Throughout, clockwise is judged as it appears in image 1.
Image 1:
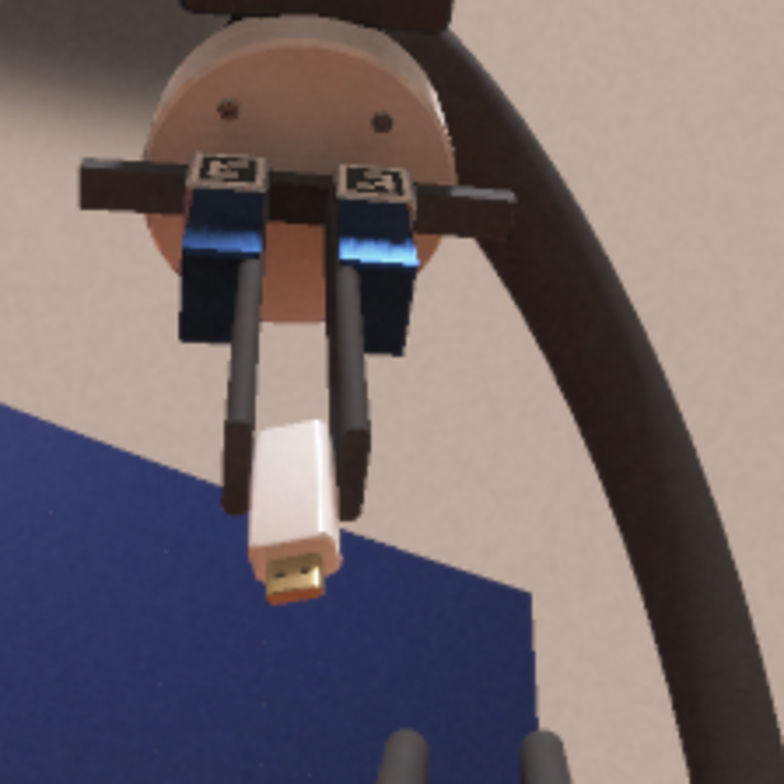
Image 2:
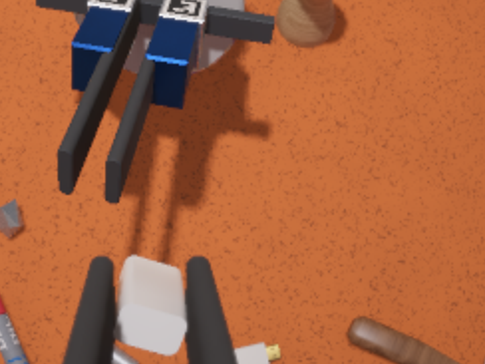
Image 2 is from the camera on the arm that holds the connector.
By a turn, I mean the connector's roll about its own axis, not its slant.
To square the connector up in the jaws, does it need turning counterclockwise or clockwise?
clockwise
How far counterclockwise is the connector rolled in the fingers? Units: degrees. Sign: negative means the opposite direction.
+18
